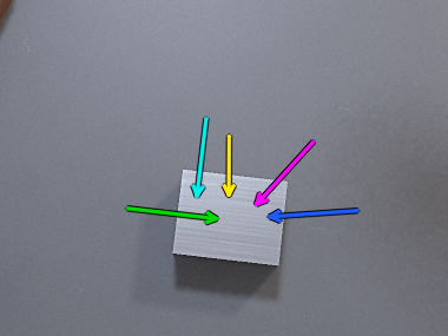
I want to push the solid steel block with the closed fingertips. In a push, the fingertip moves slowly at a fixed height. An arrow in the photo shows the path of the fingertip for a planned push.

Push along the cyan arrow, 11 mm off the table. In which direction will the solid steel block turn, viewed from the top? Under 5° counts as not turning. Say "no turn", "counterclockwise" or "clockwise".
counterclockwise
